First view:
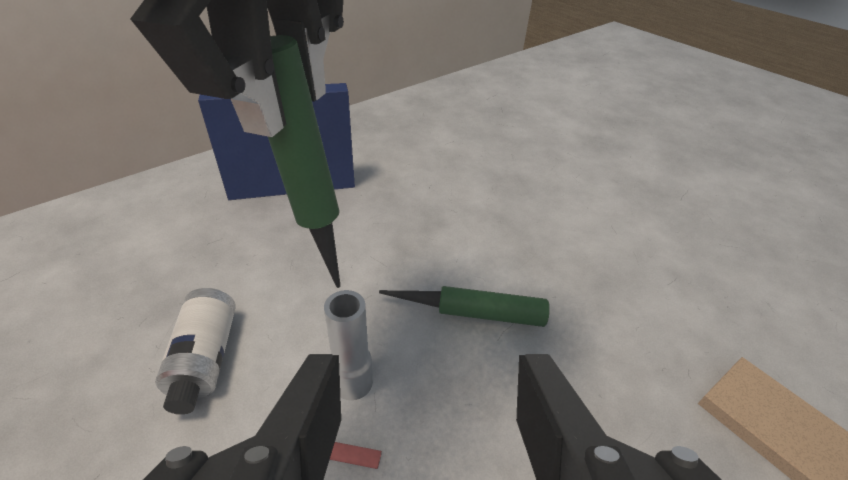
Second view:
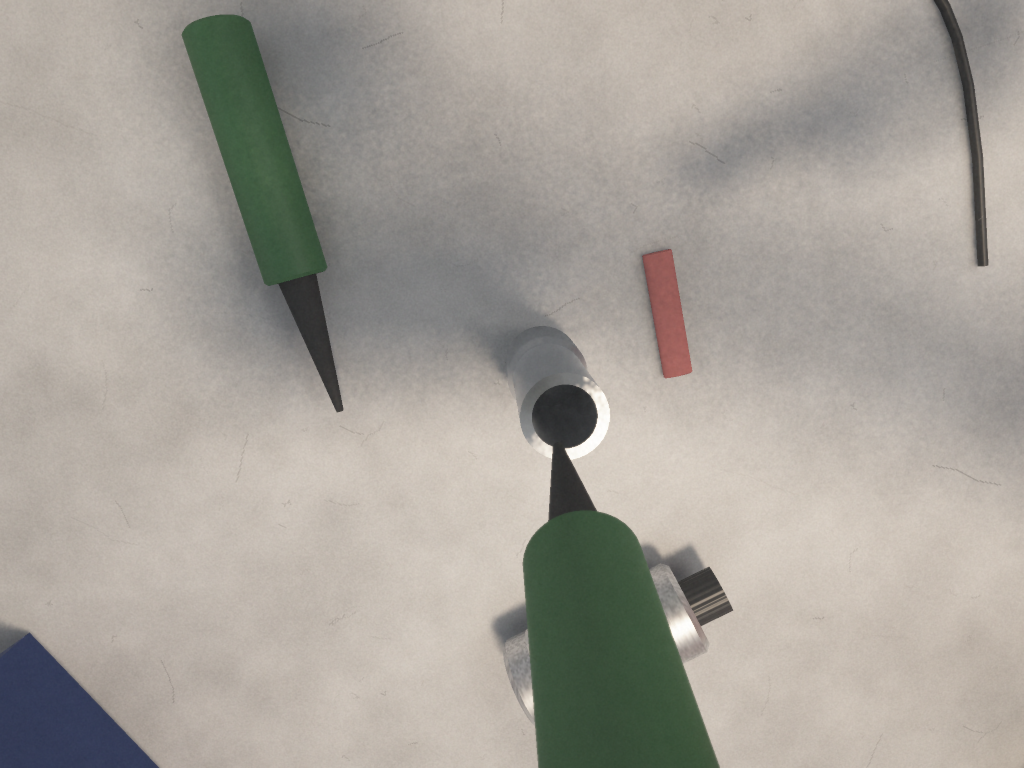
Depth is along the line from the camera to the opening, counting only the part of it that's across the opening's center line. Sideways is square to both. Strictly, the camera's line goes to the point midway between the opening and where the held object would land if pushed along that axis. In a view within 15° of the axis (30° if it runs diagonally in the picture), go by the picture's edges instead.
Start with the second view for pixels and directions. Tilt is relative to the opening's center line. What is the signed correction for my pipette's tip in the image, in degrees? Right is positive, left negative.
-3.0°

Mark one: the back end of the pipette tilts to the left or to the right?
left

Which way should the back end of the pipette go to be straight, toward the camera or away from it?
Toward the camera, by 7.9°.

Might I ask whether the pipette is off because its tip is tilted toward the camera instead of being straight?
Yes

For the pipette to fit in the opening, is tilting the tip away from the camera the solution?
Yes

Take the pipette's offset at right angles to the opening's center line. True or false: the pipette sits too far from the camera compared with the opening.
True

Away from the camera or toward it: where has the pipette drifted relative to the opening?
Away from it

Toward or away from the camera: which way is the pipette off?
Away from the camera

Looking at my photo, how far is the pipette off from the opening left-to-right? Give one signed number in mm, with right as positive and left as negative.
-3.9 mm

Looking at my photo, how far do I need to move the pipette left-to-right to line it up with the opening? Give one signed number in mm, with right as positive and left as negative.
+3.9 mm

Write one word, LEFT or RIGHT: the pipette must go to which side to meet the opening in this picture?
RIGHT
